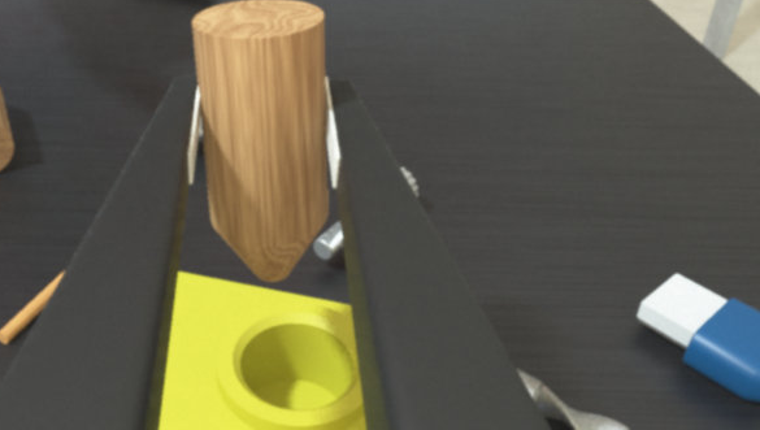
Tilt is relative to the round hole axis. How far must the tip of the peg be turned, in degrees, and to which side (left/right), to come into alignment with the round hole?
4 degrees, left
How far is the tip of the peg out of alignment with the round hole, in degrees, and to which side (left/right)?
4 degrees, right
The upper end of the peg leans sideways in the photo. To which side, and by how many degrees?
Left, 4°
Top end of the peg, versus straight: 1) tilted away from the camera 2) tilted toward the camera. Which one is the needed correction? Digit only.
2
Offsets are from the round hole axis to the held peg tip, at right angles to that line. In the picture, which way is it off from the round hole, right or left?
left
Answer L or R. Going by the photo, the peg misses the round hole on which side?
L
